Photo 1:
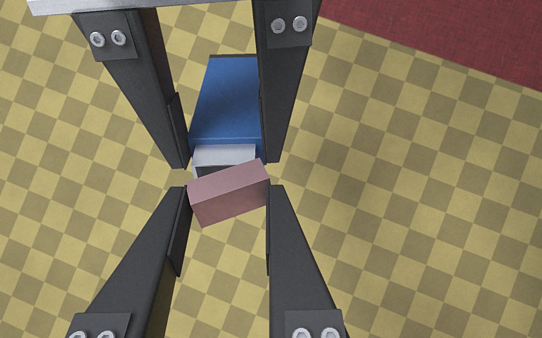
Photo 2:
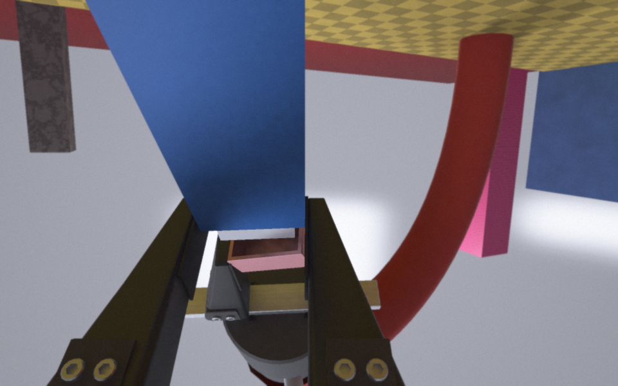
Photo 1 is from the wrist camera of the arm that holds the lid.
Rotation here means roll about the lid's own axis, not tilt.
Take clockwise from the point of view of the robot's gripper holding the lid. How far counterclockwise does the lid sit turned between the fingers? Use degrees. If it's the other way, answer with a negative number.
+5

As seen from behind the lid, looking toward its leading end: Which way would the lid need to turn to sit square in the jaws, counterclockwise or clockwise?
Clockwise
